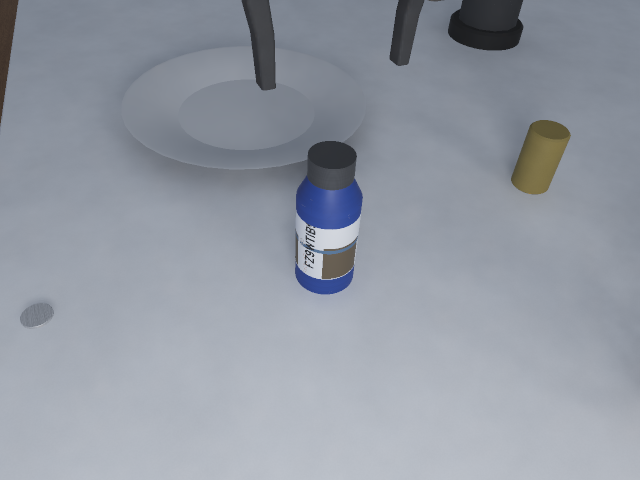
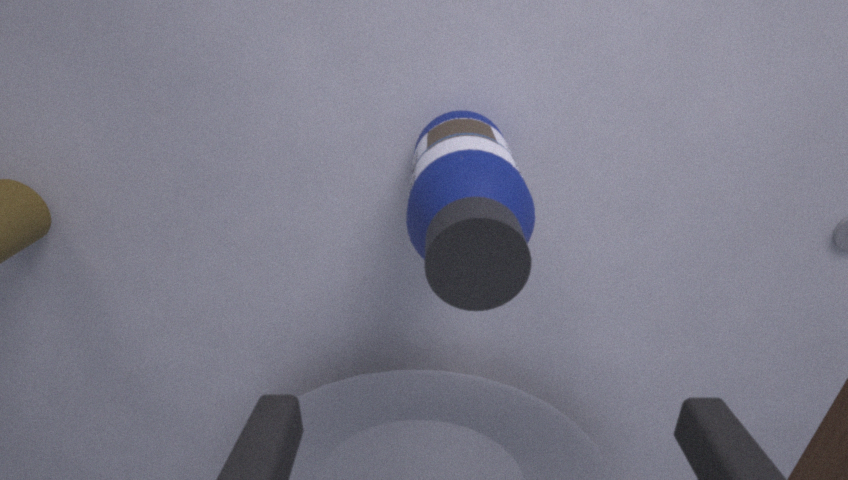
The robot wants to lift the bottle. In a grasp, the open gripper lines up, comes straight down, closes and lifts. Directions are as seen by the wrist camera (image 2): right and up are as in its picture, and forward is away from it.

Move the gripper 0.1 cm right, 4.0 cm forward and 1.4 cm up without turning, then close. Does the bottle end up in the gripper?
No

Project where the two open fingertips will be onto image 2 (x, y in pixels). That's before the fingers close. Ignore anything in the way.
(343, 311) and (606, 312)

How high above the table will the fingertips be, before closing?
10.4 cm
